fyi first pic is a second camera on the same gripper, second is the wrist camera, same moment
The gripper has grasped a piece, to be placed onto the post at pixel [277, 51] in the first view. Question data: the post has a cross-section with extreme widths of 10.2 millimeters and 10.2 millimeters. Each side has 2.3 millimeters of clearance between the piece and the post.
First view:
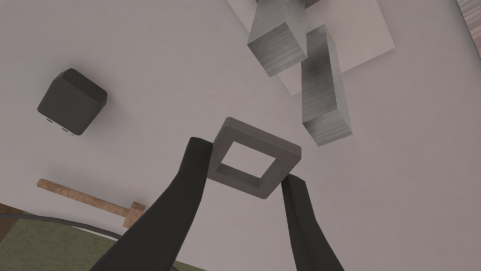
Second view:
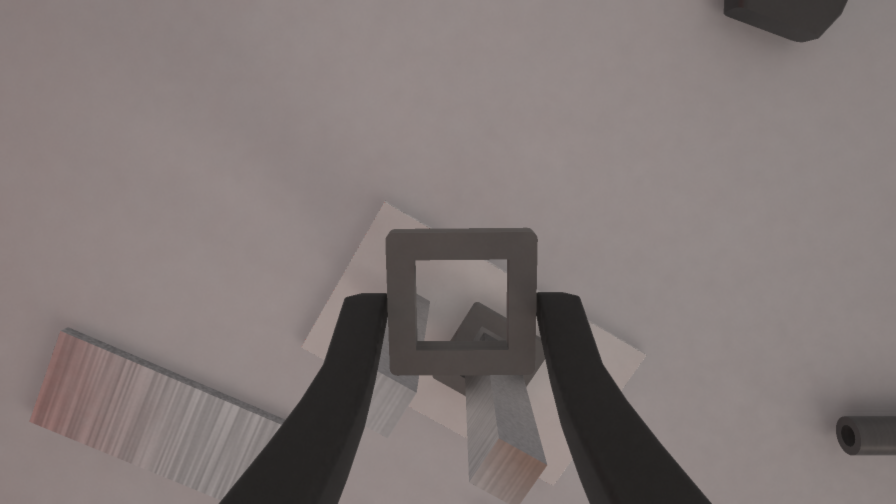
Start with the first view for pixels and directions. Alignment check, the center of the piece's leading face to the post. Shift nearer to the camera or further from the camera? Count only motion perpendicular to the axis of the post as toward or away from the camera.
Nearer
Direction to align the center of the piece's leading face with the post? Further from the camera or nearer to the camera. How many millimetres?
Nearer, 34 mm
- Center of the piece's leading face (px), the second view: (461, 298)
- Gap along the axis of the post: 2 mm
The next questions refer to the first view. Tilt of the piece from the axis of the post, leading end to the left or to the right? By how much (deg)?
0 deg
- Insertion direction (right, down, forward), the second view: [0.01, -0.21, 0.98]
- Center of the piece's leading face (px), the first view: (248, 156)
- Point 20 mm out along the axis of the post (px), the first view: (271, 102)
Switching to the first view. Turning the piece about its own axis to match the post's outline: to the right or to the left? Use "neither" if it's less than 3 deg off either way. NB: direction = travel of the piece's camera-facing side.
Right
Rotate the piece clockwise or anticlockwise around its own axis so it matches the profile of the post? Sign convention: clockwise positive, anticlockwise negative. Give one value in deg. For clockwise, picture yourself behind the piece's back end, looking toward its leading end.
31
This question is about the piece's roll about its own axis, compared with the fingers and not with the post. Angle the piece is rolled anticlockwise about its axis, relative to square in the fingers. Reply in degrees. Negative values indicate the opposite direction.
0
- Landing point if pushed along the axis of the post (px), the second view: (461, 294)
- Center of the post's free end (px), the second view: (508, 473)
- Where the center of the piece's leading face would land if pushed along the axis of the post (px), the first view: (249, 151)
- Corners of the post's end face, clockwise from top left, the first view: (246, 44), (285, 21), (307, 58), (269, 77)
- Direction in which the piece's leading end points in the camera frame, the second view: [0.01, -0.21, 0.98]
